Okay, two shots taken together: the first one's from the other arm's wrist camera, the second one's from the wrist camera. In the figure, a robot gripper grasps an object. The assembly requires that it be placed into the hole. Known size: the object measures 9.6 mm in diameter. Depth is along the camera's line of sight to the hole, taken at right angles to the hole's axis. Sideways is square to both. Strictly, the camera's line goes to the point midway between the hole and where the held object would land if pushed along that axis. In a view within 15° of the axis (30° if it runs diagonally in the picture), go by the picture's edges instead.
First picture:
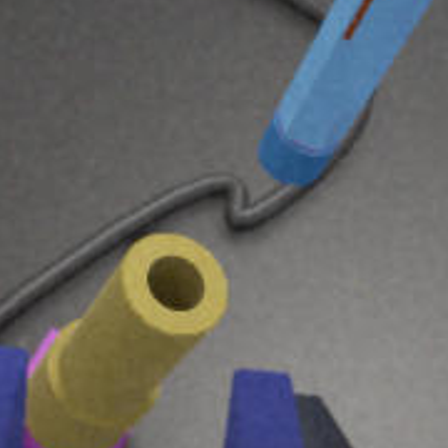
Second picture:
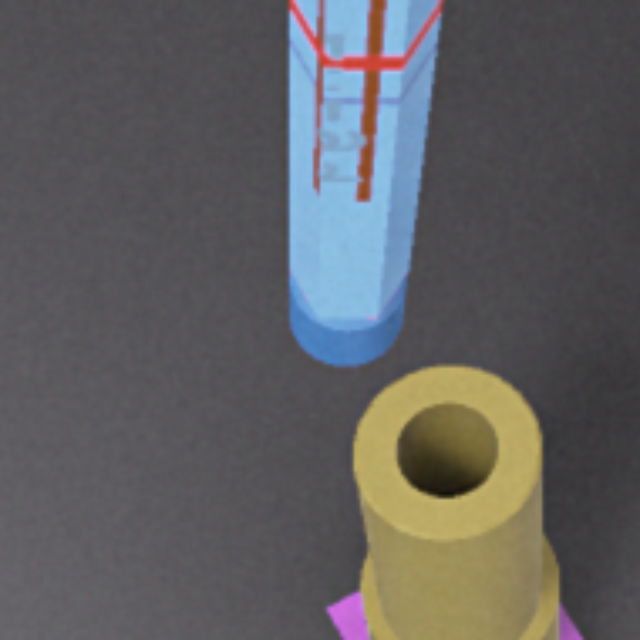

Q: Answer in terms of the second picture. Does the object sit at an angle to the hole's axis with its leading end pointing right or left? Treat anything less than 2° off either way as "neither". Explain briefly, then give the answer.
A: Leading end at (345, 316)
30 mm back along its center line: (356, 152)
If it were straight, that would be at (313, 128)
The difference has a component of 39.6 px right
At about 13.87 px/mm, that's 39.6 / 13.87 = 2.9 mm
Its back end leans asin(2.9 / 30) = 6° that way, so its leading end points left
Answer: left
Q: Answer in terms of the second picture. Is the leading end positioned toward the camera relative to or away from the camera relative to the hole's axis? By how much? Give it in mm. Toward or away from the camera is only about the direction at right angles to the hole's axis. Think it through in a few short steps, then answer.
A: The second picture: leading end at (345, 316), hole at (447, 450)
The first picture: leading end at (288, 160), hole at (176, 283)
Let g be the gap along the axis, d the offset away from the second picture's camera, and s the offset to the right in the second picture
s ≈ -7.5 mm
In the second picture it looks 12.1 mm out along the axis: 0.4 g + 0.92 d + 0.04 s = 12.1
In the first picture it looks 23.7 mm out along the axis: 0.55 g - 0.19 d - 0.81 s = 23.7
Solving: g = 31.9 mm, d = -0.4 mm
Answer: toward, 0.4 mm
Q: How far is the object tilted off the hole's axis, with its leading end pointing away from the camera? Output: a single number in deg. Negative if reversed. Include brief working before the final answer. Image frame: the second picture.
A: If it were straight, the object would be seen about 27° from end-on
It's seen about 23° from end-on
Its back end leans 27 - 23 = 4° toward the camera, so its leading end points away from the camera
Answer: 4
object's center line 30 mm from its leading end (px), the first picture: (366, 27)
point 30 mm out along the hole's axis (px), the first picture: (250, 191)
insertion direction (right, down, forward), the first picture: [-0.34, 0.49, 0.80]
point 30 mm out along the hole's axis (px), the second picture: (434, 309)
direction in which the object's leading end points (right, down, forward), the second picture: [0.04, 0.19, 0.98]
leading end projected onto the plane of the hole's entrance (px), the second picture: (371, 464)
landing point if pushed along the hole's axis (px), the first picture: (206, 259)
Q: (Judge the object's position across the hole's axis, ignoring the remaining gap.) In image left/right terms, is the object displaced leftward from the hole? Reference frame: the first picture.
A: No
